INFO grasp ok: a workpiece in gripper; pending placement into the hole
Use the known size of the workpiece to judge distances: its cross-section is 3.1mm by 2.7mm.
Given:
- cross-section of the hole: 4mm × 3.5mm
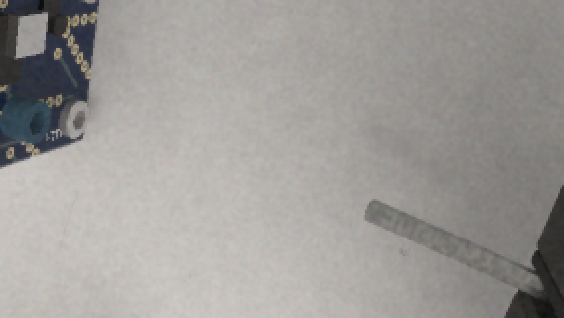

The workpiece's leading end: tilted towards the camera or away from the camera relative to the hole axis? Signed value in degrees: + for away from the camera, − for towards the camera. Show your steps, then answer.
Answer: Leading end at x=368, y=208
20 mm back along its center line: x=509, y=272
If it were straight, that would be at x=514, y=255
The difference has a component of 2.1 px away from the camera
At about 1.03 px/mm, that's 2.1 / 1.03 = 2.0 mm
Its back end leans asin(2.0 / 20) = 6° that way, so its leading end points towards the camera
Answer: -6

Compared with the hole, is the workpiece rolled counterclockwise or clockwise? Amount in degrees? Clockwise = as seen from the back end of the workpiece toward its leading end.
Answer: Can't tell exactly from this view: probably between 13° clockwise and 27° counterclockwise. I'd look again from closer, or from another side.

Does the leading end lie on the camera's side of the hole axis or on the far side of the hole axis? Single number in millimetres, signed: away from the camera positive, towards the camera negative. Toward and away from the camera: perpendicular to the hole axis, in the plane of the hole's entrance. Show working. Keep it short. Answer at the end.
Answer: Leading end at x=368, y=208, hole at x=37, y=123
Gap along the axis ≈ 54.5 mm
Pushed straight in, it lands at x=36, y=104
Its miss has a component of 6.7 px towards the camera
Scale that way ≈ 3.74 px/mm
Offset = 6.7 / 3.74 = 1.8 mm
Answer: -1.8

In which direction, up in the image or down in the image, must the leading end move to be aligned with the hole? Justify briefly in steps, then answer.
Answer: Leading end at x=368, y=208, hole at x=37, y=123
Gap along the axis ≈ 54.5 mm
Pushed straight in, it lands at x=36, y=104
Its miss has a component of 18.0 px up in the image
Scale that way ≈ 6.56 px/mm
Offset = 18.0 / 6.56 = 2.7 mm
Answer: Down

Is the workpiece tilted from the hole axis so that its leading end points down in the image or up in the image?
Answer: Up

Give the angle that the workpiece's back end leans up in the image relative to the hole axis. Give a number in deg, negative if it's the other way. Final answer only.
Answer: -6
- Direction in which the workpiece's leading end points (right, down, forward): [-0.87, -0.40, 0.28]
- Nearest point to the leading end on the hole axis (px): x=365, y=229
